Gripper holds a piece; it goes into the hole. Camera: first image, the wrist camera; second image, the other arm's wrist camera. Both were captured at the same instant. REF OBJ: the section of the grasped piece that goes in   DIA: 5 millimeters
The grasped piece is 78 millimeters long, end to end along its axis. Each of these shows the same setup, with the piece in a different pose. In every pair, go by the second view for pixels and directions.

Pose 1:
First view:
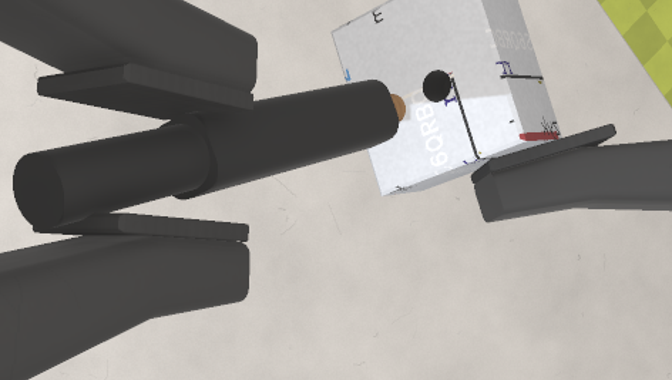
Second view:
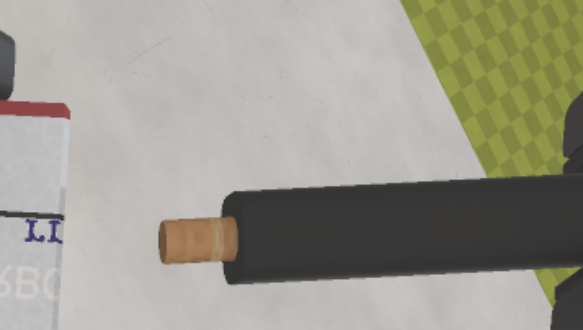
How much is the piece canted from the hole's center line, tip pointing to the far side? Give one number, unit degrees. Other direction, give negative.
-2
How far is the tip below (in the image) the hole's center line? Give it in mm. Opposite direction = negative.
-2.7
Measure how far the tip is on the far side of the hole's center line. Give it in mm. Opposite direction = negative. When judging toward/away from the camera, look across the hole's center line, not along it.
3.1

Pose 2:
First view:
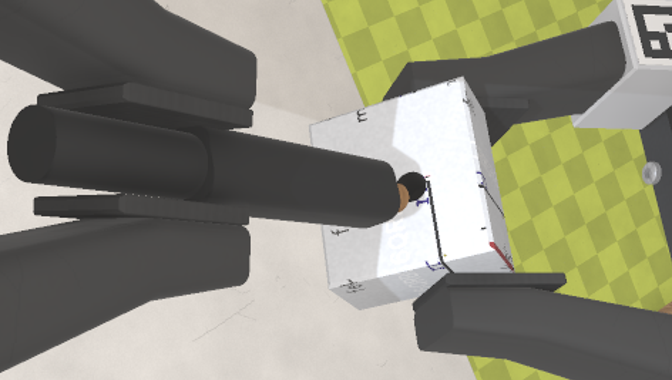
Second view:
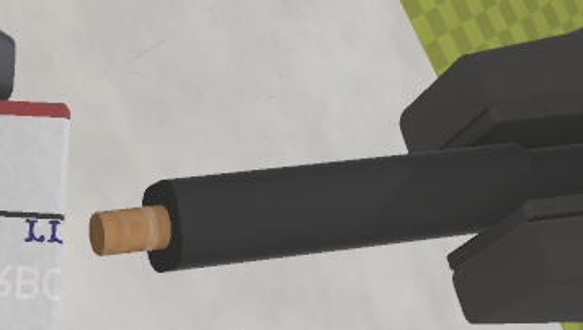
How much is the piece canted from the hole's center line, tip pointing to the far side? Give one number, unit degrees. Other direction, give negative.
-16
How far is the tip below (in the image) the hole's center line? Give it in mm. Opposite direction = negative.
-3.2
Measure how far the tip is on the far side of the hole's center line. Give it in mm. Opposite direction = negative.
2.0

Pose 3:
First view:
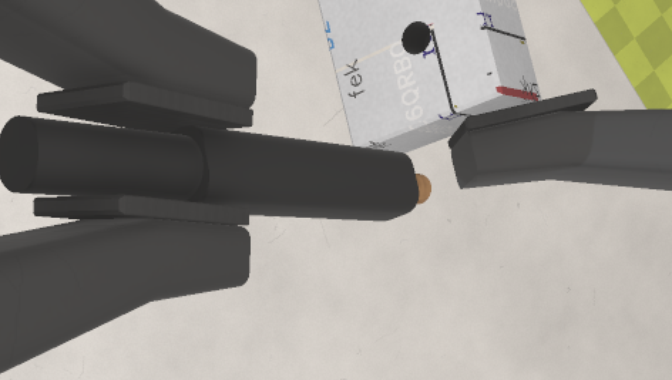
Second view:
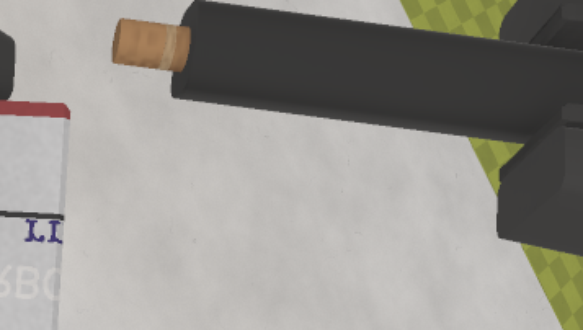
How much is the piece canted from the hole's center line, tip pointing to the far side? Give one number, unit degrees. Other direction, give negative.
-3
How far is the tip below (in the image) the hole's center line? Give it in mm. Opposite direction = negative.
-24.6
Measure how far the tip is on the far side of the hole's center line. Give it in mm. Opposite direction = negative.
8.7

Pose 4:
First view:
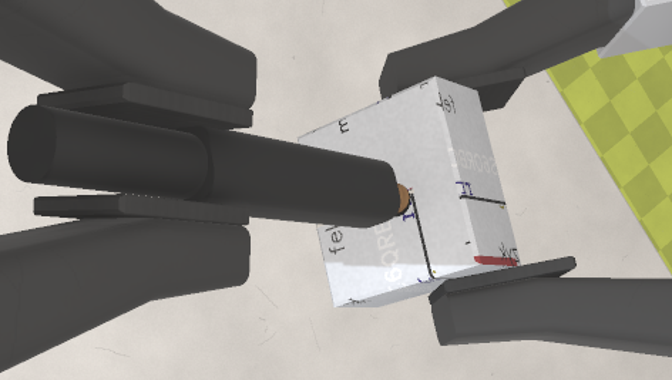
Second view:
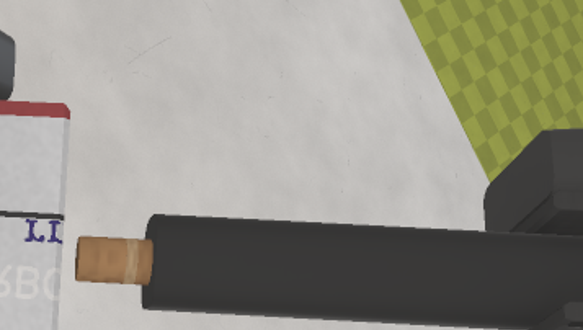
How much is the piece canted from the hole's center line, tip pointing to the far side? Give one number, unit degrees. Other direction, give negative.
0
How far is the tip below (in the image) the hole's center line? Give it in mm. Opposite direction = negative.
-0.4
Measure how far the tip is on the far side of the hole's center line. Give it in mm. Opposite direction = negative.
-1.3

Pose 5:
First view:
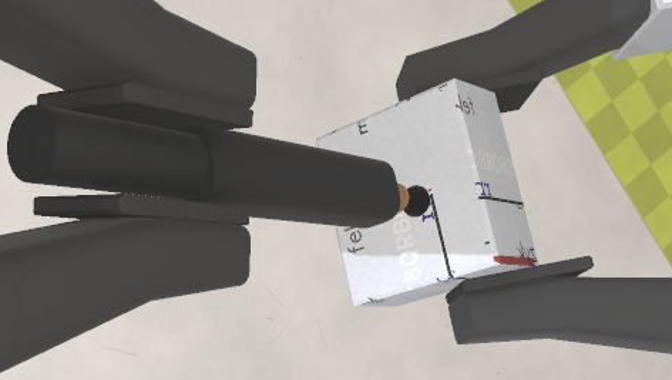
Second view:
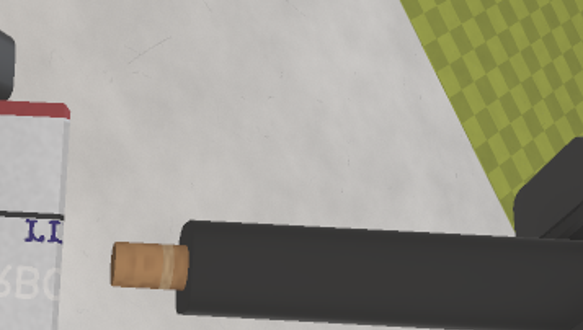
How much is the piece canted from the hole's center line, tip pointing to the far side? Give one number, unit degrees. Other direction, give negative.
0
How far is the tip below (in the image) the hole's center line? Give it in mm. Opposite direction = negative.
0.0
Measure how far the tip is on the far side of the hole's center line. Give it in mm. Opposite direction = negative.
0.0

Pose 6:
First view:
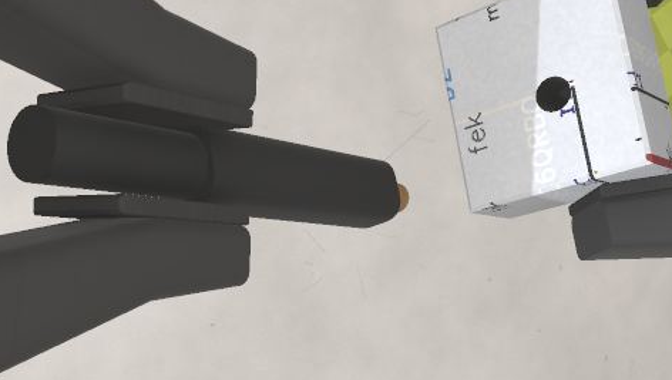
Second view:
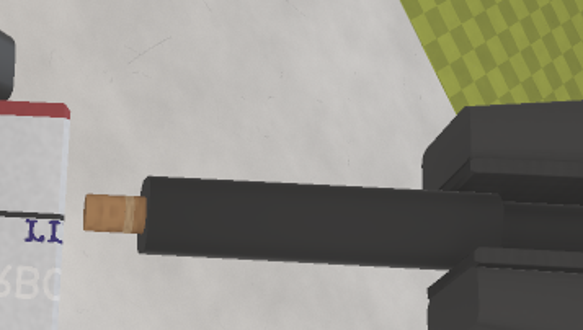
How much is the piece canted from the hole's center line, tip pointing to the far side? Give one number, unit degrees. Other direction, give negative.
0
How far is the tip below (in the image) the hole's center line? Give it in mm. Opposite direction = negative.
-6.1
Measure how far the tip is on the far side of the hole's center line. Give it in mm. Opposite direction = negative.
28.1
